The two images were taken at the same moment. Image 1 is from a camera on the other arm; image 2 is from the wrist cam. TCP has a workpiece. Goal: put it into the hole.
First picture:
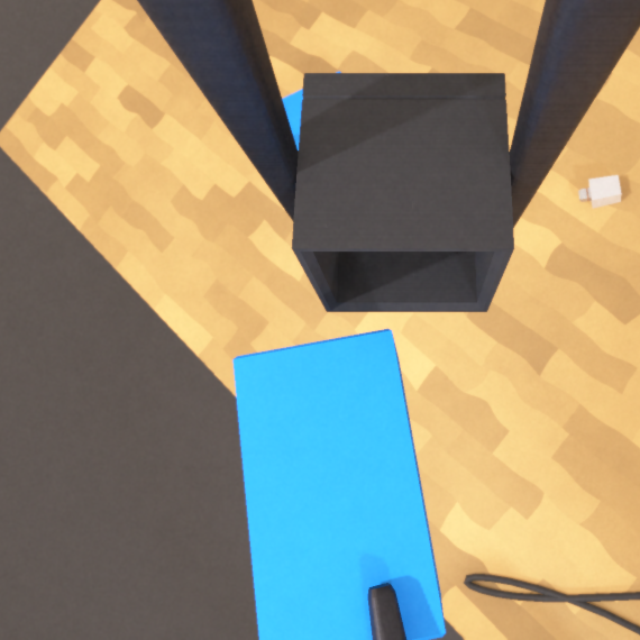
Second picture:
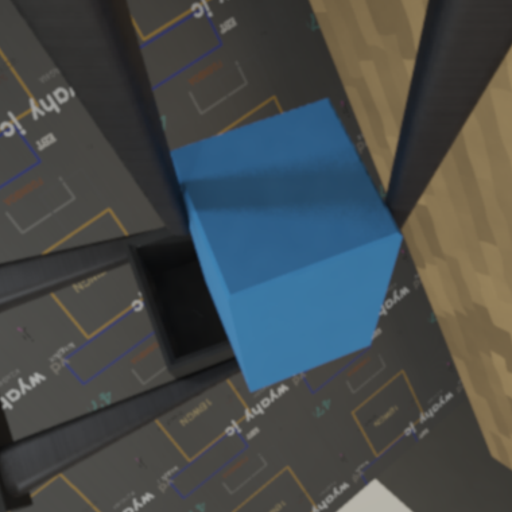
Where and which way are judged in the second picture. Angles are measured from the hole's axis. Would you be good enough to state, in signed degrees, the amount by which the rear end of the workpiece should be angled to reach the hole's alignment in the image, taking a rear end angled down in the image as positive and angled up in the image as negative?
+10°
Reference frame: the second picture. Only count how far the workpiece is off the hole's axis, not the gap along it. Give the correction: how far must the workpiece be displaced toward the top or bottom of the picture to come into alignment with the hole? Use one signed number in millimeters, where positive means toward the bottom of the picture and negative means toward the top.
-15.7 mm
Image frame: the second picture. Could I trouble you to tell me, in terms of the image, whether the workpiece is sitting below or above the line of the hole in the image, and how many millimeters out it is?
Below, 15.7 mm
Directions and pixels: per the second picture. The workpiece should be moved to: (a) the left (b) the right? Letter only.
a
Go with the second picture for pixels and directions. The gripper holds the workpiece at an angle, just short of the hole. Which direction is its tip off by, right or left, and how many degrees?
Right, 3 degrees
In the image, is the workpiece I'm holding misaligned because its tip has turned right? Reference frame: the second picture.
Yes
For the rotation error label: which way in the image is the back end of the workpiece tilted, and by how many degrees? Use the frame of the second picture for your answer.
Left, 3°
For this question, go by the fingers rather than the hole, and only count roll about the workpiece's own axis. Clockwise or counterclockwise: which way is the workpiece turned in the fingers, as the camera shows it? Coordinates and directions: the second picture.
counterclockwise
